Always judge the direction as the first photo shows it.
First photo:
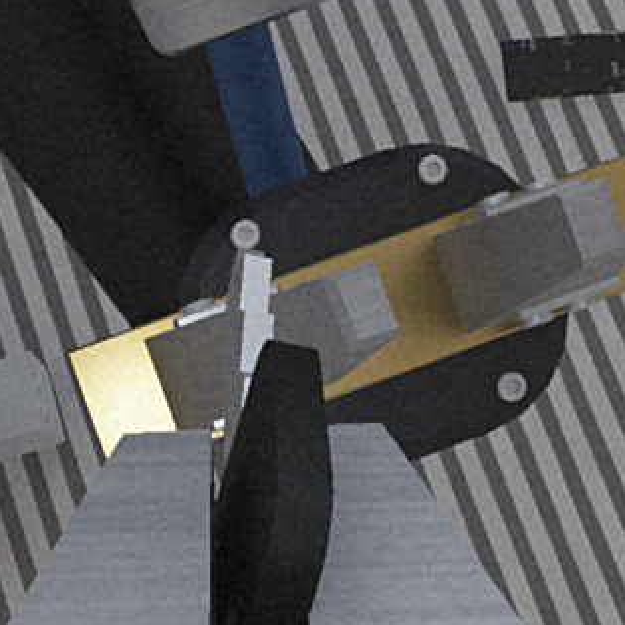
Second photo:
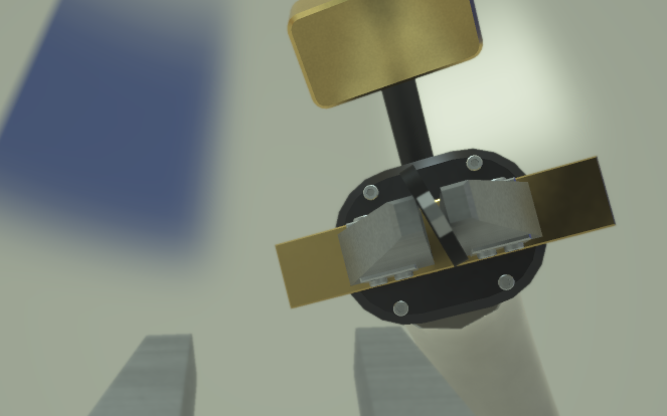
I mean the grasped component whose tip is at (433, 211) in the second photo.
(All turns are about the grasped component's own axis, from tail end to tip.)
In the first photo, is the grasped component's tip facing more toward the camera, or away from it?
Away

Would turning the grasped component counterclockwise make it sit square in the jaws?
Yes

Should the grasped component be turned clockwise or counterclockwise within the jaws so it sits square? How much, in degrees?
15° counterclockwise
